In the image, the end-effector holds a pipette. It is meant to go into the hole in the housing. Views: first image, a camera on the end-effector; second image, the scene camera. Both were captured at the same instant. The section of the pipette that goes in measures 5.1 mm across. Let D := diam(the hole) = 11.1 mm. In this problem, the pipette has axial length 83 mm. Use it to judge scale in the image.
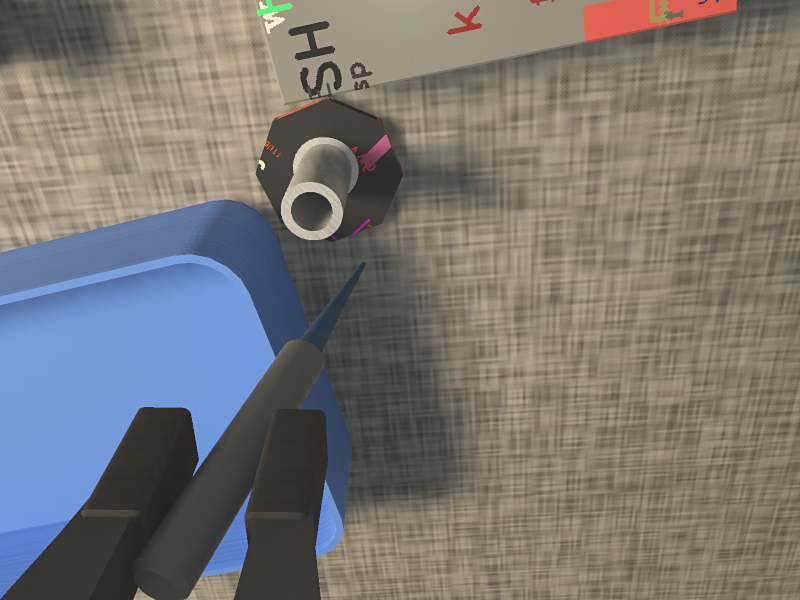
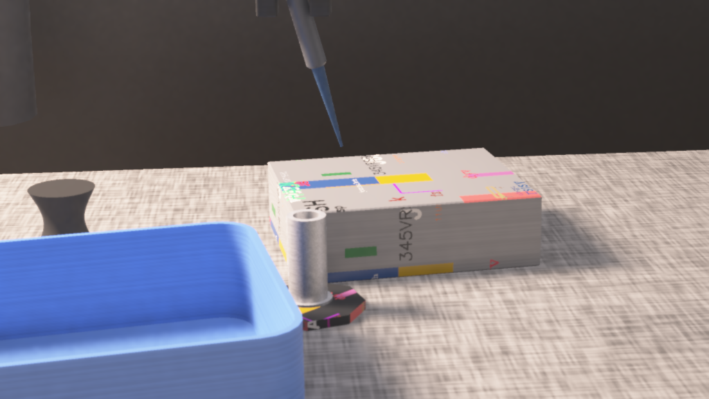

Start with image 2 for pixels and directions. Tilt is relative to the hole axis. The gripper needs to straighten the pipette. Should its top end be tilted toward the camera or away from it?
away
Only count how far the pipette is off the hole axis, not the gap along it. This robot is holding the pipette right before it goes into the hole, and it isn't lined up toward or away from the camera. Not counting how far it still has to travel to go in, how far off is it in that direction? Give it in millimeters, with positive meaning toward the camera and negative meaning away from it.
+1.6 mm
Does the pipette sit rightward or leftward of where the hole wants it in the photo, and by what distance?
Rightward, 15.2 mm
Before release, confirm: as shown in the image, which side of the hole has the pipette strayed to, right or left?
Right
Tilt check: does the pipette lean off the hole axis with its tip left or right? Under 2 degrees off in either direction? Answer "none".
Right
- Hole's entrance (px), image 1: (311, 211)
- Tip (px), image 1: (363, 263)
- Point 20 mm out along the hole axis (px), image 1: (301, 242)
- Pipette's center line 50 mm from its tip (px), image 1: (270, 409)
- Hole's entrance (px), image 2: (306, 215)
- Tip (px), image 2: (341, 146)
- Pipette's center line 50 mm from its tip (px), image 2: (306, 29)
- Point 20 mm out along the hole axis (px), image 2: (304, 168)
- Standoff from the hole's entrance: 29.3 mm
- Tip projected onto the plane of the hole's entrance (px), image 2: (343, 215)
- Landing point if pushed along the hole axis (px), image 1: (369, 215)
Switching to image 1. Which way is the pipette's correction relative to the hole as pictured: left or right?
Left
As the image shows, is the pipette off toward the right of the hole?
Yes
